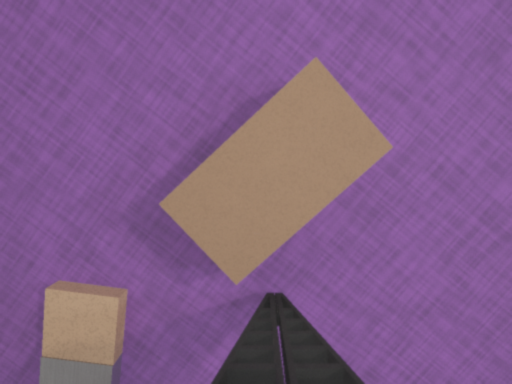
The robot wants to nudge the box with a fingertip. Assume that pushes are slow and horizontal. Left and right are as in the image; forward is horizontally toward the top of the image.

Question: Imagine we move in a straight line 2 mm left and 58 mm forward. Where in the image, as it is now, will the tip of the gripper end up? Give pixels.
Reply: (271, 207)

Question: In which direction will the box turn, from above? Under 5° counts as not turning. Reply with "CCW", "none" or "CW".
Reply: CW

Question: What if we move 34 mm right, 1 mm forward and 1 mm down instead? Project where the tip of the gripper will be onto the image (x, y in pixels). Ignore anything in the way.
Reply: (328, 295)
